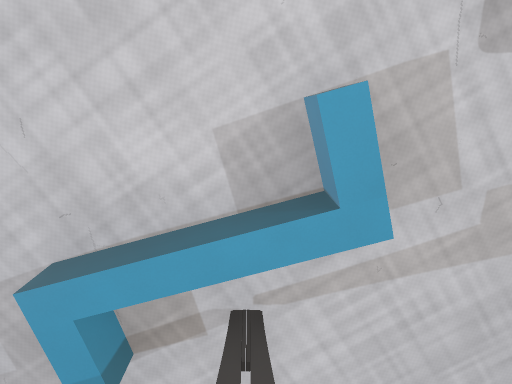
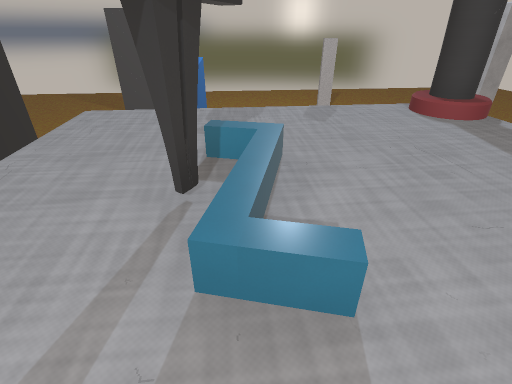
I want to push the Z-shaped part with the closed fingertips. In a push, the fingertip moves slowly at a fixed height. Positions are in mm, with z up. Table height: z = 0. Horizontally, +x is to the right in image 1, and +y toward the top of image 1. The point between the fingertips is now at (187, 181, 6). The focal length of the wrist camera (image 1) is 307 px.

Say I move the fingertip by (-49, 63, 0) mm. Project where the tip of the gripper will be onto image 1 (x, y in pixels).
(134, 192)

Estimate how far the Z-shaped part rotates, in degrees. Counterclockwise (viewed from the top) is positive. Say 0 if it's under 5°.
-22

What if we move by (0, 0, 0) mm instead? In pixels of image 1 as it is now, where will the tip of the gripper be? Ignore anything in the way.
(246, 313)

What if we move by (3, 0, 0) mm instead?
(251, 313)

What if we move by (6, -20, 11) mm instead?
(259, 364)
